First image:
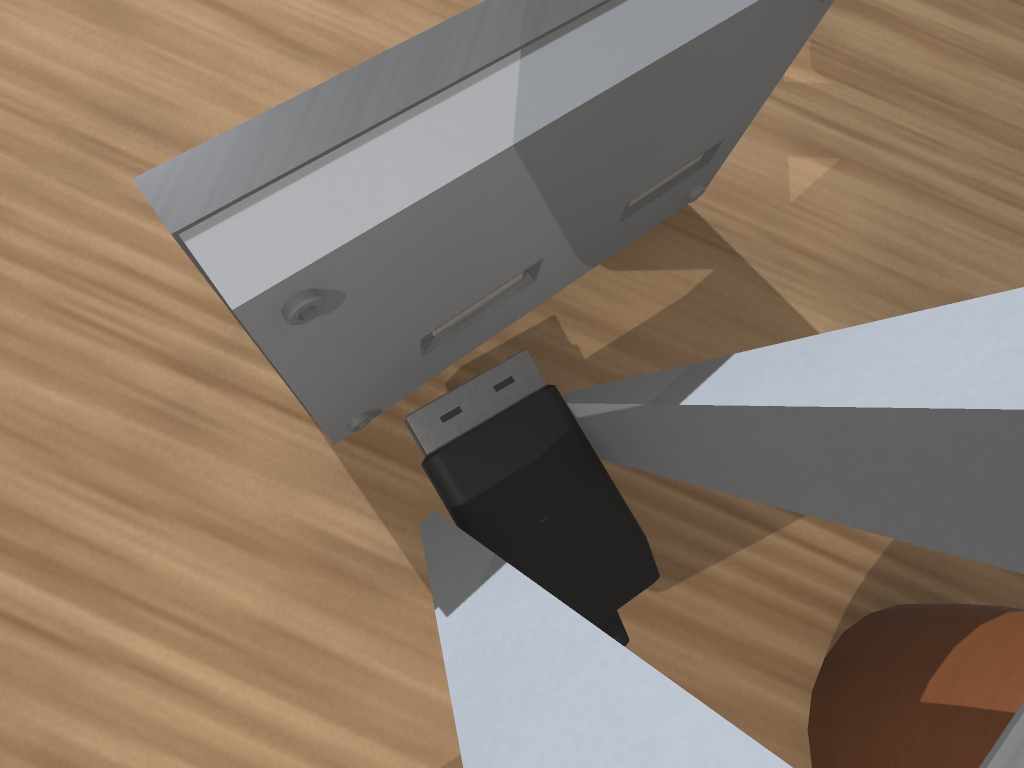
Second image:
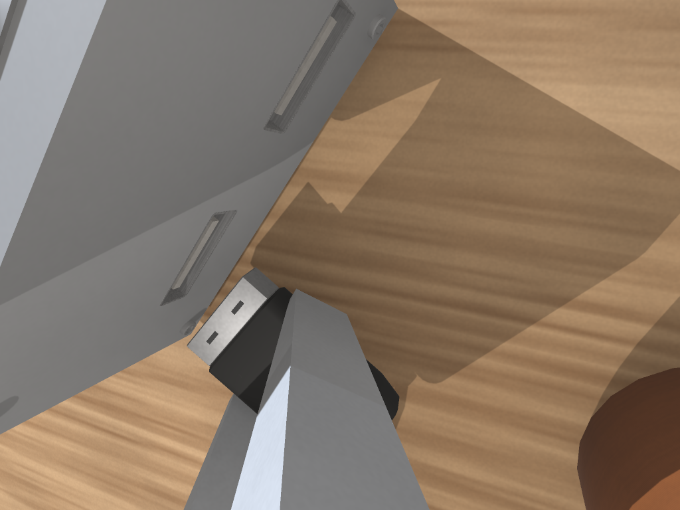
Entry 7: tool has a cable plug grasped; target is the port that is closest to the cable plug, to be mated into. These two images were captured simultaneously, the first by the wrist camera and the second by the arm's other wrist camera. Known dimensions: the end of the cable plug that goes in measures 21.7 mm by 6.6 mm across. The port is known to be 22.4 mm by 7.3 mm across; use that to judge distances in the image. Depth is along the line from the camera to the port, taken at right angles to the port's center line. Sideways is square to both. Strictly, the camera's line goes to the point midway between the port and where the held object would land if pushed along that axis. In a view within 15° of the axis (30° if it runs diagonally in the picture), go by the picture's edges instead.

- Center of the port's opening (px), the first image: (482, 307)
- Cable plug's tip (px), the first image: (464, 384)
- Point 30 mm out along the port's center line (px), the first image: (603, 459)
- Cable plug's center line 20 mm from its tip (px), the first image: (529, 493)
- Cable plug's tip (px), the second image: (220, 306)
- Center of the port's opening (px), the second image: (198, 258)
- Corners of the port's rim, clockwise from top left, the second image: (213, 214), (235, 211), (185, 295), (161, 304)
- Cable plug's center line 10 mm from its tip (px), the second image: (255, 337)
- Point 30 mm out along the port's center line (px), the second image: (313, 359)
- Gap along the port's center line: 7 mm
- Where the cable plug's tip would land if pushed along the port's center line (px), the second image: (195, 284)
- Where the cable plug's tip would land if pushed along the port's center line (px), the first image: (437, 349)
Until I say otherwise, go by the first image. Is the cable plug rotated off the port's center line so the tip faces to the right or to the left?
Right
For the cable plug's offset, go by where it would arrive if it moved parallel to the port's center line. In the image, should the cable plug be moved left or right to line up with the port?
Right
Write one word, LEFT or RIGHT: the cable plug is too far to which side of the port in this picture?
LEFT
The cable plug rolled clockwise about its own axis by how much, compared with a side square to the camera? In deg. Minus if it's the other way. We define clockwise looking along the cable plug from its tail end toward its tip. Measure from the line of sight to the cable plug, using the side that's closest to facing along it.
11
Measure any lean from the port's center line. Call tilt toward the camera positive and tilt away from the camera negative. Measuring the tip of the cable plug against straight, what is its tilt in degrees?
+7°
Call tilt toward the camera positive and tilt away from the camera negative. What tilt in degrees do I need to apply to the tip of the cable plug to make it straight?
-7°
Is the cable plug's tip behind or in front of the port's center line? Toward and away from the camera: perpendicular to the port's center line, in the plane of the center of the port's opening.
Behind
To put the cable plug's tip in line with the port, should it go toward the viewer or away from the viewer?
Toward
